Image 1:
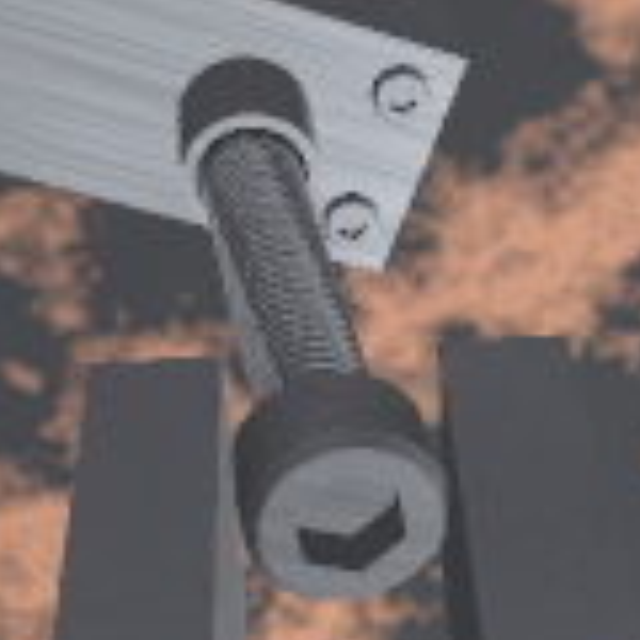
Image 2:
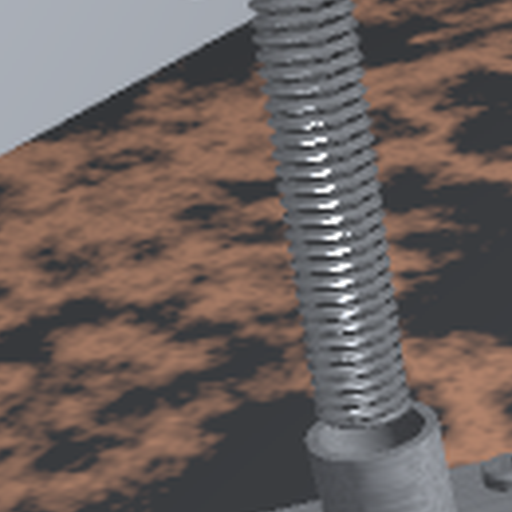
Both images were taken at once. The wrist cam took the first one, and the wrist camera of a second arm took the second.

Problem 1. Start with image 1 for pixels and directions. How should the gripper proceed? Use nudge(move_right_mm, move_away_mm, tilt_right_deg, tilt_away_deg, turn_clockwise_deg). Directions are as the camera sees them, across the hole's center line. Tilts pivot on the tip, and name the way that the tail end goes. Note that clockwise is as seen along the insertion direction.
nudge(0.0, 0.9, -4, 0, 0)
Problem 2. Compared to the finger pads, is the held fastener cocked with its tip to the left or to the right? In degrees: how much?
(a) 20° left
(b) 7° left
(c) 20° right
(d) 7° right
b
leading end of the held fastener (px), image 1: [251, 179]
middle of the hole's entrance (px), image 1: [251, 178]
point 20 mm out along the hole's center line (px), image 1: [264, 280]
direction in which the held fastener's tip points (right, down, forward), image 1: [-0.21, -0.53, 0.82]
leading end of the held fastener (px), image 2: [363, 410]
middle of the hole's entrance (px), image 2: [372, 429]
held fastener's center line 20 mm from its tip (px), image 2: [335, 228]
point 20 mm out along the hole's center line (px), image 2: [332, 252]
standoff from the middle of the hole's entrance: 2.0 mm
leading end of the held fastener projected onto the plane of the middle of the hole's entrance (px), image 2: [367, 427]
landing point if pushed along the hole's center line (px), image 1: [250, 170]
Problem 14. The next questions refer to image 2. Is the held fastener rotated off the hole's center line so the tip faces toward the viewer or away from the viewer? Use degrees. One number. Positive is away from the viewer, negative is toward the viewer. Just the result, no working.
-2
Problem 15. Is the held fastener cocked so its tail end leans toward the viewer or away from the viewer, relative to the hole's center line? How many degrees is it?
2° away
